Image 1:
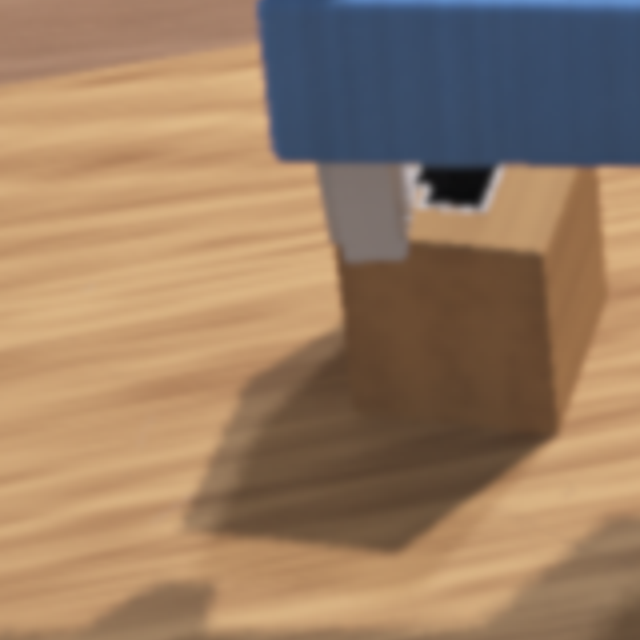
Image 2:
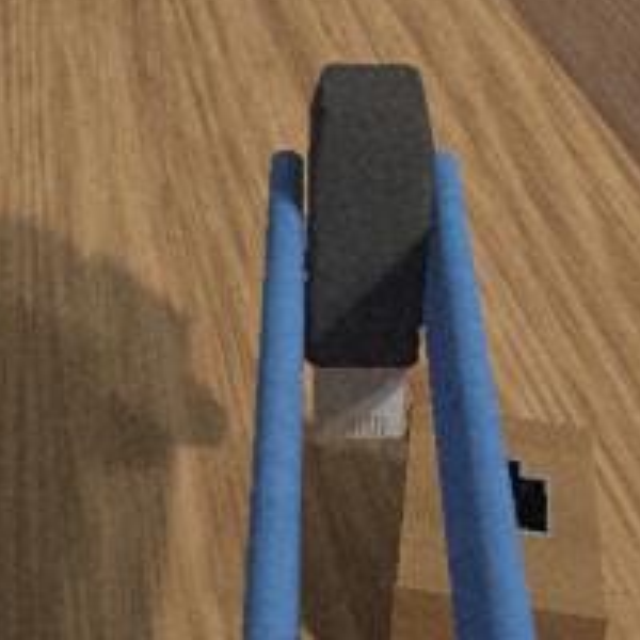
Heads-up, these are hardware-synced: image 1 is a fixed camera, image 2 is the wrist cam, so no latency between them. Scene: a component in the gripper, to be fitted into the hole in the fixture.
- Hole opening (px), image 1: [465, 175]
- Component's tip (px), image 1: [381, 230]
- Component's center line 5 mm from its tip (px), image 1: [375, 194]
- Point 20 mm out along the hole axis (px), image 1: [451, 36]
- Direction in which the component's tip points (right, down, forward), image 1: [0.08, 0.84, 0.54]
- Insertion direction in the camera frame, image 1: [0.03, 0.83, 0.56]
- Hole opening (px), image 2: [500, 499]
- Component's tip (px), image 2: [355, 415]
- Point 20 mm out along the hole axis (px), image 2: [513, 396]
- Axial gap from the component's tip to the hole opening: 7 mm
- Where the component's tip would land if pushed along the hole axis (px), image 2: [354, 449]
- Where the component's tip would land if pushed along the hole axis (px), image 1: [387, 278]
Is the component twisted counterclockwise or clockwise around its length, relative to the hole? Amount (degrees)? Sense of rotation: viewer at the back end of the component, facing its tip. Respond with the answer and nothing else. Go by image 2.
Counterclockwise, 9°
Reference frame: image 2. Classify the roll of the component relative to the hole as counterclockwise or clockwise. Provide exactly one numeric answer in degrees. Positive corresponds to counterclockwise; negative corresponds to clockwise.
9
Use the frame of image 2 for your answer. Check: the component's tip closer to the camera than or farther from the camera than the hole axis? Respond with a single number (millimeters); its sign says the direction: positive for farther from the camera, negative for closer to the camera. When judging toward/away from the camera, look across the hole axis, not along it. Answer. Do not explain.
4
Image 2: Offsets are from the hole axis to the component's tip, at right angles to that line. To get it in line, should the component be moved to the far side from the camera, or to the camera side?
To the camera side, 4 mm.
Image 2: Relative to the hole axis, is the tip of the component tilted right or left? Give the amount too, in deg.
Left, 1°
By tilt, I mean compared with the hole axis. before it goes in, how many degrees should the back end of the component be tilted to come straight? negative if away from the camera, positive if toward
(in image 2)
+3°
